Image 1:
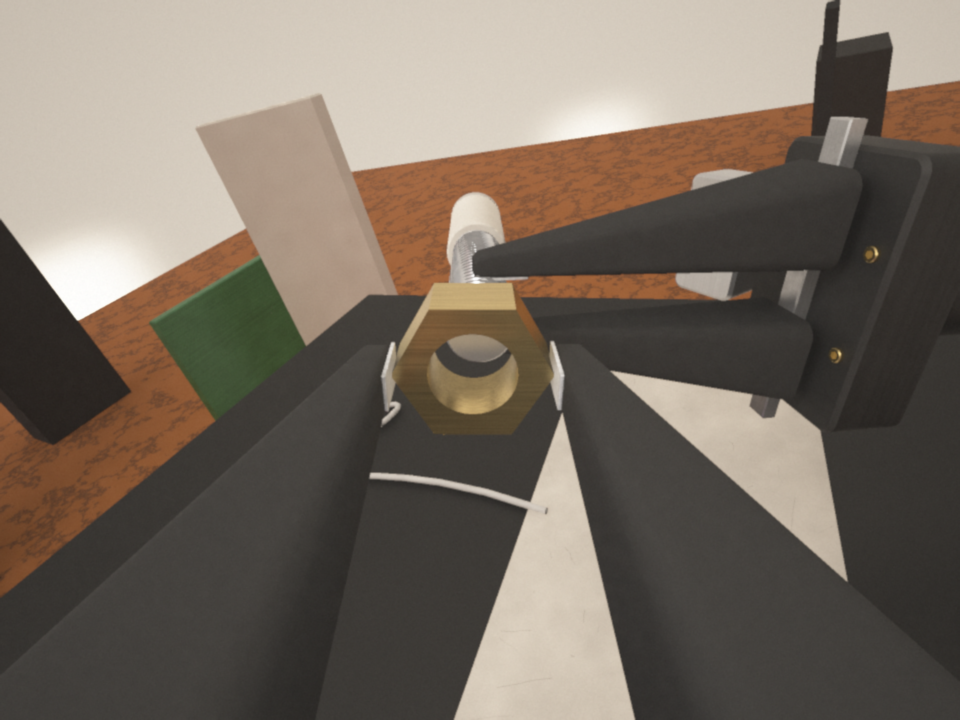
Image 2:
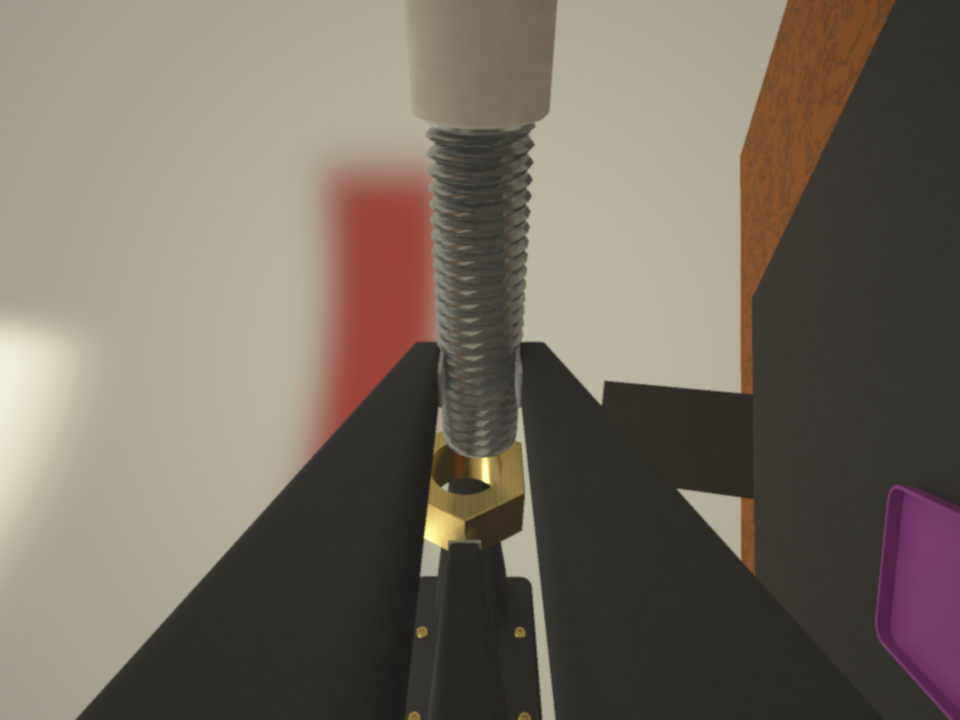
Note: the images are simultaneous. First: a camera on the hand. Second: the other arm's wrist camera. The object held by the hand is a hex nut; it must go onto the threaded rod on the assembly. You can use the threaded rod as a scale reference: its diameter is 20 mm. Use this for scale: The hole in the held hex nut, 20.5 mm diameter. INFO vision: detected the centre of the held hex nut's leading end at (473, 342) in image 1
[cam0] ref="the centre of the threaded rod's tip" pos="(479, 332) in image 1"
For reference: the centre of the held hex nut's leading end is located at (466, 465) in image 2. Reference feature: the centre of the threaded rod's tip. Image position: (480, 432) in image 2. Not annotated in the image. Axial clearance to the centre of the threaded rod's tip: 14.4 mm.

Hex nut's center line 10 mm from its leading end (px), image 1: (473, 361)
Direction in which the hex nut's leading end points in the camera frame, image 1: [0.00, -0.47, 0.89]
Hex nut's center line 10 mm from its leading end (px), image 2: (466, 489)
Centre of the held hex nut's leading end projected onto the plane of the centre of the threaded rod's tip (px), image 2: (465, 428)
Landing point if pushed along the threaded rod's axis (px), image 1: (473, 320)
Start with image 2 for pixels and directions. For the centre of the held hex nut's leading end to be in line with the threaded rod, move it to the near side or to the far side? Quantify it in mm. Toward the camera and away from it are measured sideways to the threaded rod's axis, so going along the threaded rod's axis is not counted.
Near side, 1.8 mm
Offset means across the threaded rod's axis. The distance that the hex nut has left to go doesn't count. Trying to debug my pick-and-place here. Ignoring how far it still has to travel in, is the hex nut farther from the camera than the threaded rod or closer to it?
Farther
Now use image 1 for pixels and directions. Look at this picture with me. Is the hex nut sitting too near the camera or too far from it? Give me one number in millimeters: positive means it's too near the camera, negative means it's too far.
+3.9 mm
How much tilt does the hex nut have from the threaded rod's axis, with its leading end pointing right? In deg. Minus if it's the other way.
1
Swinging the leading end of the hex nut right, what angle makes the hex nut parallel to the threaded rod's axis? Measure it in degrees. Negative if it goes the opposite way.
-1
